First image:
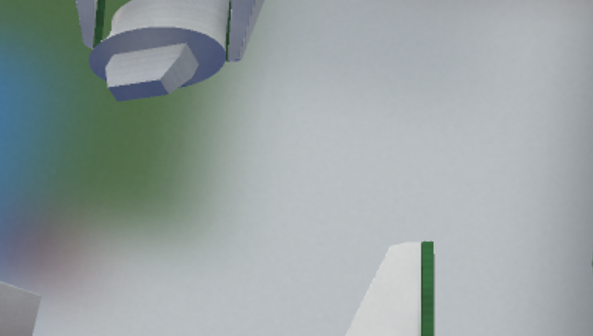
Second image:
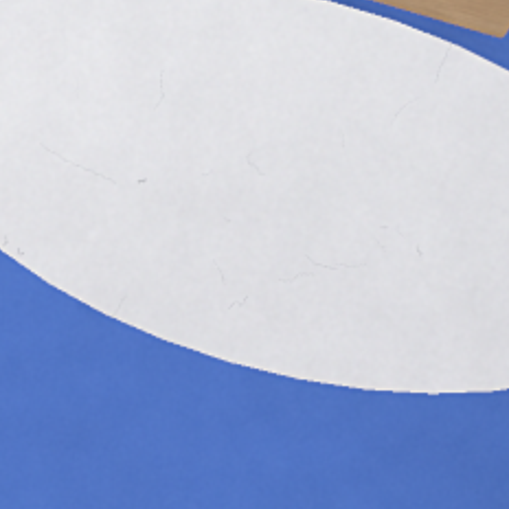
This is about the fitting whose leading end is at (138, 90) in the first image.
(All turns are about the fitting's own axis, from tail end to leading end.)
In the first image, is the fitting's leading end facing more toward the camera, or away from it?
Toward
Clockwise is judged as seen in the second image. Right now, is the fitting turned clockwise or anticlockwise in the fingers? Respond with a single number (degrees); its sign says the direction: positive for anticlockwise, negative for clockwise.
-16
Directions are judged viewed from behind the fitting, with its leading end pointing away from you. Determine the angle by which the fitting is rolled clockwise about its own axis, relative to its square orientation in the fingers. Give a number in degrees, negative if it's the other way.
+16
